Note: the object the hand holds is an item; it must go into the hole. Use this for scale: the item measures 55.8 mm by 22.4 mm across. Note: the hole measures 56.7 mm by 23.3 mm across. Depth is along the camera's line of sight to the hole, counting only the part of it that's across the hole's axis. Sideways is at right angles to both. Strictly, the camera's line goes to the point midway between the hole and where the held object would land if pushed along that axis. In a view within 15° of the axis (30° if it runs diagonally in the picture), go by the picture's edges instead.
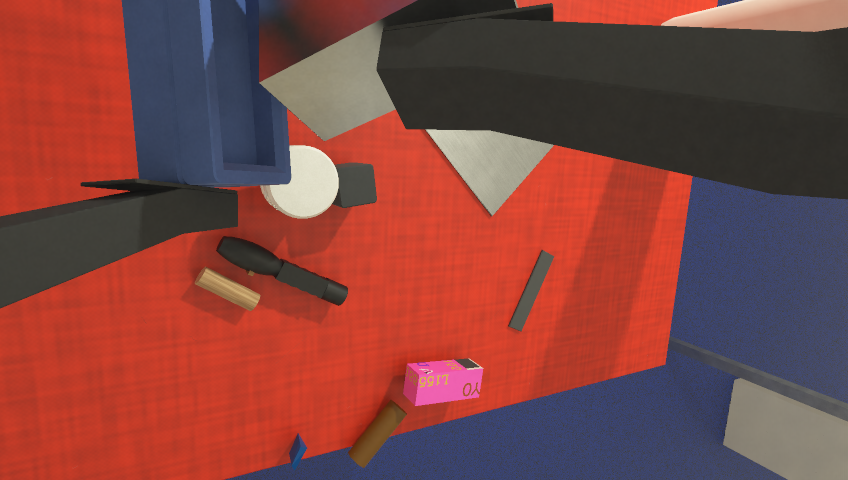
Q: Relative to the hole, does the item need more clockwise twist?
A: No.

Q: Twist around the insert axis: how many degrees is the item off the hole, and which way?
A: 28°, clockwise

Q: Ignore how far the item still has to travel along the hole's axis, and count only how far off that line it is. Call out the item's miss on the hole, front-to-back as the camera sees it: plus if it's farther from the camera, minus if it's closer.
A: -1.9 mm

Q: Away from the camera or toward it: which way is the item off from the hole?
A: toward

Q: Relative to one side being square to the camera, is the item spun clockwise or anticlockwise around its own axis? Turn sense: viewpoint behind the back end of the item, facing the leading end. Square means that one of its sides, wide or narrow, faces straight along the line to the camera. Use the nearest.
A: Anticlockwise

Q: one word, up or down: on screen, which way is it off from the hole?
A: up

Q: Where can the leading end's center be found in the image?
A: (289, 28)

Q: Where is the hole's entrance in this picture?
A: (249, 54)

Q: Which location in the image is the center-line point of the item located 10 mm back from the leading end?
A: (323, 9)

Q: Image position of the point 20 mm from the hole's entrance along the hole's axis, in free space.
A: (318, 45)

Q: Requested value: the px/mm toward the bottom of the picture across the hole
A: 4.2

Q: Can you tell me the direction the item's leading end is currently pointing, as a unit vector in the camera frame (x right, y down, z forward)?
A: [-0.90, 0.31, 0.31]

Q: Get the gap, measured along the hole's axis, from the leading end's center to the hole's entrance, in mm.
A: 14.3

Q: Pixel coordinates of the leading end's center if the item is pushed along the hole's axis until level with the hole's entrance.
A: (239, 35)
